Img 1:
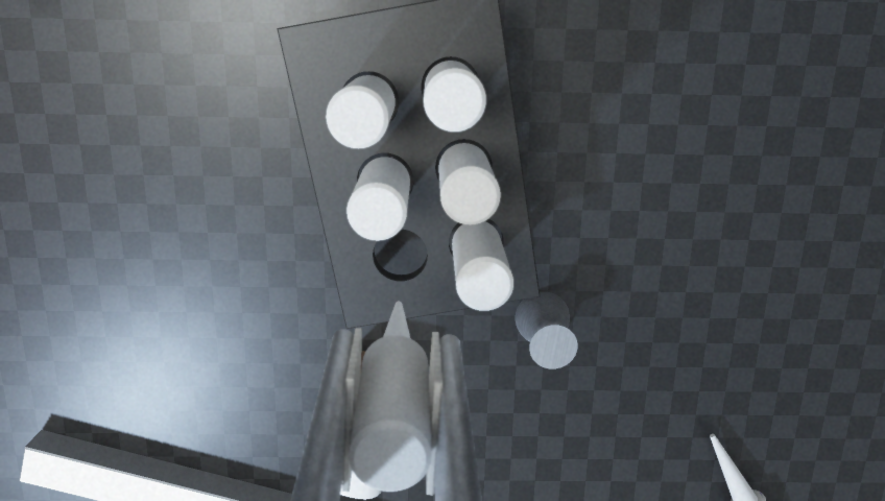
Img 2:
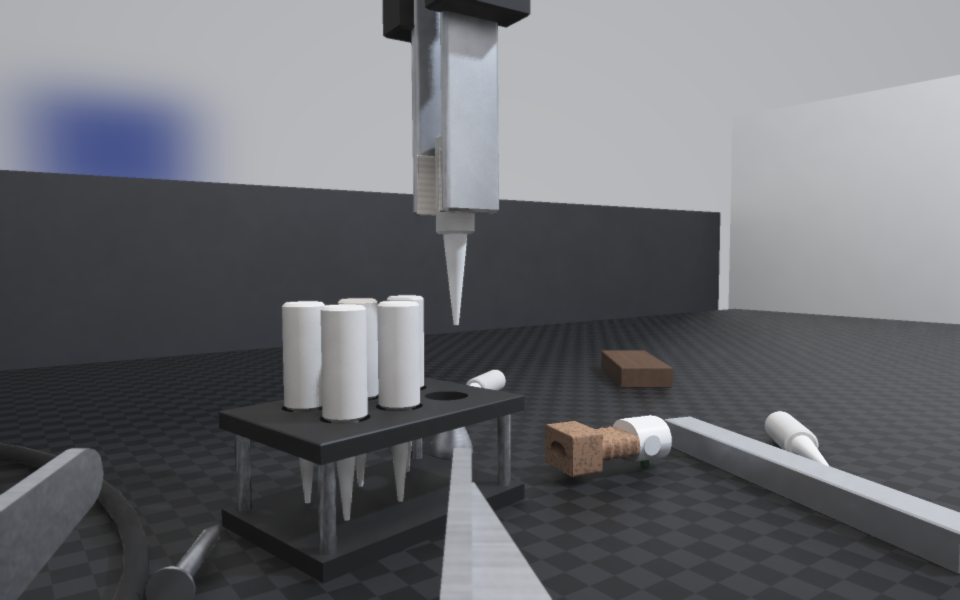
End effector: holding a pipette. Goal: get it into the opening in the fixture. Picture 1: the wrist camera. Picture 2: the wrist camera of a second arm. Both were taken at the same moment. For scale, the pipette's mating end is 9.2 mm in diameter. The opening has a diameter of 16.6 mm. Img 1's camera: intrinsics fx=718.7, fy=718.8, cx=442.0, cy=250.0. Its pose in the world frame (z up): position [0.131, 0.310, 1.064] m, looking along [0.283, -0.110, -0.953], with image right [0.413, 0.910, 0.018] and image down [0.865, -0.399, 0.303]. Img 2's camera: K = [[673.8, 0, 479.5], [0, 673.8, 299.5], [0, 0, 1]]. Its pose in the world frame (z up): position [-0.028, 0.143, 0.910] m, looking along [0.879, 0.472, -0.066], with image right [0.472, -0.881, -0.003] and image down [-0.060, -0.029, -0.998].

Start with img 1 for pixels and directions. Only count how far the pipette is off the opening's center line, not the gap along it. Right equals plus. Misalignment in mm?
1.2 mm
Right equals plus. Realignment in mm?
-1.2 mm
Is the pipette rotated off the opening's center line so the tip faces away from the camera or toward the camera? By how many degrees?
0.3° toward
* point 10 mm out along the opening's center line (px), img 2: (446, 369)
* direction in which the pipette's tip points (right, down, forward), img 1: [-0.04, -0.31, 0.95]
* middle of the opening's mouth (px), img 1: (400, 255)
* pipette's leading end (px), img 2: (456, 324)
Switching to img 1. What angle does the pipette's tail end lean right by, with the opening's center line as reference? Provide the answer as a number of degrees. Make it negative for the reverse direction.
1.1
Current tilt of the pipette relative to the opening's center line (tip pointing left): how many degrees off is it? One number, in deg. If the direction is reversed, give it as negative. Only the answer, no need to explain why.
1.1
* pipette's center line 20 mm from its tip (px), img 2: (455, 272)
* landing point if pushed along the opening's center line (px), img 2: (456, 393)
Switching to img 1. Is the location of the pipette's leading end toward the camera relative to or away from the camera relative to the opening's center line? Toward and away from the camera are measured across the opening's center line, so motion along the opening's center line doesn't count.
away
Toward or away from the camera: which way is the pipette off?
Away from the camera
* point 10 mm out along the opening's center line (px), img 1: (398, 266)
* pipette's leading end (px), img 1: (398, 304)
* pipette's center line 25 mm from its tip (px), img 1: (396, 344)
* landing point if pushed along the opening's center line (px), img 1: (402, 271)
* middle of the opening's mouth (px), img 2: (446, 395)
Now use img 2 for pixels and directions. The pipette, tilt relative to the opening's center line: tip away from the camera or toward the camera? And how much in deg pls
1.1° toward
